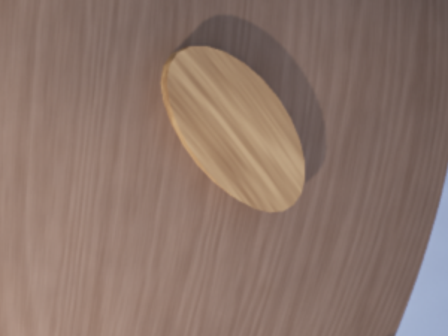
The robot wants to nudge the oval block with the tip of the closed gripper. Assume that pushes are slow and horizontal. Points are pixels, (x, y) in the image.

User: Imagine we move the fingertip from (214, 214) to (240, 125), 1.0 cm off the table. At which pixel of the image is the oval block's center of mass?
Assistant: (238, 131)

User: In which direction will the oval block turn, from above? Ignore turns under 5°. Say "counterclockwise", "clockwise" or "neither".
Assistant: neither
